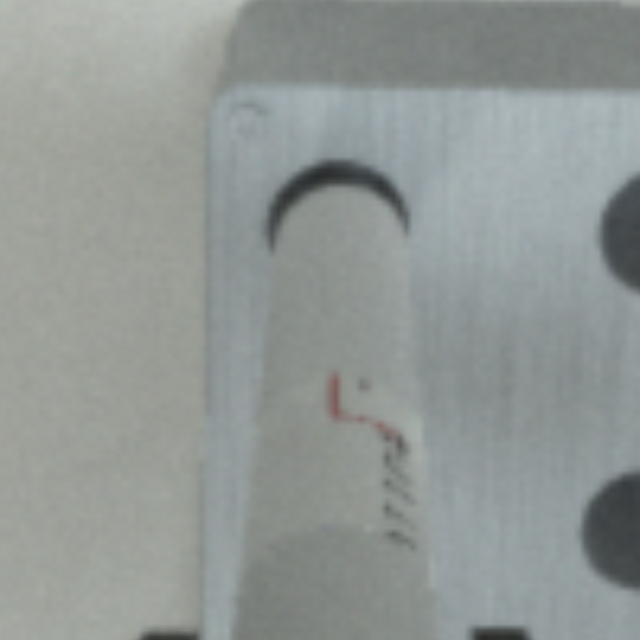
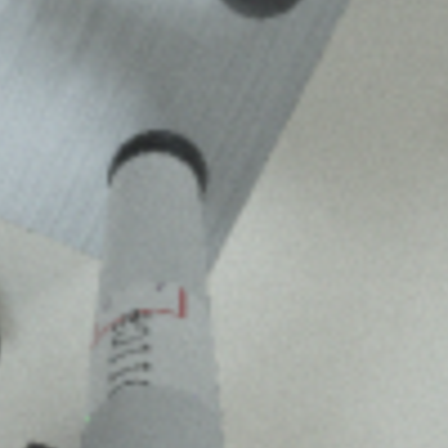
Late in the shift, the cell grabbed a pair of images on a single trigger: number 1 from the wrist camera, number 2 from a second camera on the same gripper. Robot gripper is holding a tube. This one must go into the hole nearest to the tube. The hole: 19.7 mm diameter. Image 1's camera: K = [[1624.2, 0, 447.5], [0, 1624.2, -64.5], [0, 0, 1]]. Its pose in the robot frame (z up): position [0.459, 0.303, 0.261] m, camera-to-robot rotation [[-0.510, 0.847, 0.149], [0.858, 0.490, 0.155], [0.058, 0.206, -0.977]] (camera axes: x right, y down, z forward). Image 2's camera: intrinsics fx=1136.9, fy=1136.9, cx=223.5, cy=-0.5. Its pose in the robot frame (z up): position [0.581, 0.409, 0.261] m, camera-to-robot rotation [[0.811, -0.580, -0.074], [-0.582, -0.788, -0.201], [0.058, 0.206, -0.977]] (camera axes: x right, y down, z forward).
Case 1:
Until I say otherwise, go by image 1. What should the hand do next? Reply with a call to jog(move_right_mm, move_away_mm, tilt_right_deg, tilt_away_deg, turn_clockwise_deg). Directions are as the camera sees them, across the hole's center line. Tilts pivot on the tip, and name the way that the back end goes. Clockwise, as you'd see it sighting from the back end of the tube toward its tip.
jog(-0.4, 0.7, 0, 0, 0)
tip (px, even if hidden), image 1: (341, 244)
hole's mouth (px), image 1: (338, 227)
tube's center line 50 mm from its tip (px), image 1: (338, 432)
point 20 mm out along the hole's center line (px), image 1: (337, 288)
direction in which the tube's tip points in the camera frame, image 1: [-0.06, -0.20, 0.98]
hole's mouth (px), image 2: (157, 177)
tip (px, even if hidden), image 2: (154, 194)
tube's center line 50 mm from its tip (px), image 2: (153, 323)
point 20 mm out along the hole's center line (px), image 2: (158, 218)
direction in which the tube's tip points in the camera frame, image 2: [-0.06, -0.21, 0.98]
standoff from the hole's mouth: 7.5 mm
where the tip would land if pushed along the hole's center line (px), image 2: (154, 180)
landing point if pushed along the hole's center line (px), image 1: (341, 222)
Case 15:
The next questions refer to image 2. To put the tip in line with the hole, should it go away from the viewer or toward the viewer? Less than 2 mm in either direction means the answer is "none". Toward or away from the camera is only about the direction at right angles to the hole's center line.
none
